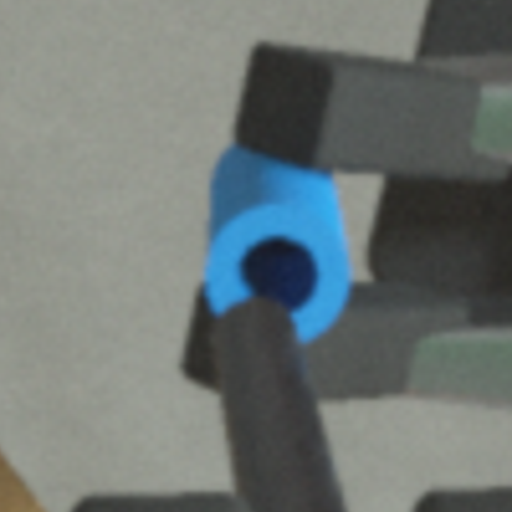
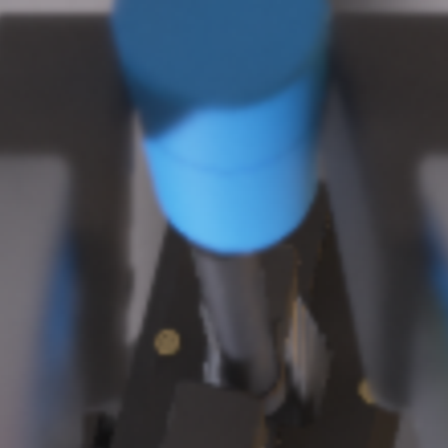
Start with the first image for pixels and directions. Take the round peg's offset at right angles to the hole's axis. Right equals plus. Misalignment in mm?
-2.3 mm
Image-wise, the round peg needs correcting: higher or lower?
Lower
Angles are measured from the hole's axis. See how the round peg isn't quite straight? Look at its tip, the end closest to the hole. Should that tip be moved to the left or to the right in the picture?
Right
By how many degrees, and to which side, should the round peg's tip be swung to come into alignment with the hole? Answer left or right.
4 degrees, right
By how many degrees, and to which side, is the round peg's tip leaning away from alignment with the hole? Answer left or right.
4 degrees, left
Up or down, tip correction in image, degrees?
Down 3°
